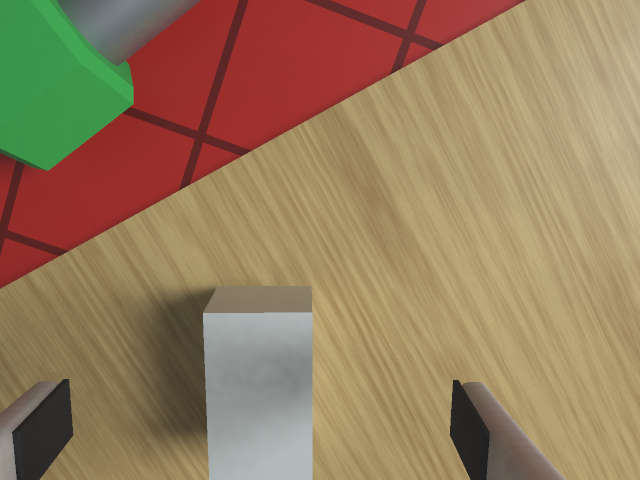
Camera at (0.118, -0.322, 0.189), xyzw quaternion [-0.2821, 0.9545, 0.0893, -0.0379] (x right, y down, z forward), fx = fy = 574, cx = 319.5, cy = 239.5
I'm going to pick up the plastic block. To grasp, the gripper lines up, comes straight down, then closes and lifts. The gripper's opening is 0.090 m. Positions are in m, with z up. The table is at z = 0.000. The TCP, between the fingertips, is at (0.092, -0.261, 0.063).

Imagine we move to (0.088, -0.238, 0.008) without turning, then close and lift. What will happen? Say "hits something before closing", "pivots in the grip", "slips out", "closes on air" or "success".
success

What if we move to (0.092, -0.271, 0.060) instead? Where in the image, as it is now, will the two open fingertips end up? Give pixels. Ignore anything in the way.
(95, 370) and (470, 371)
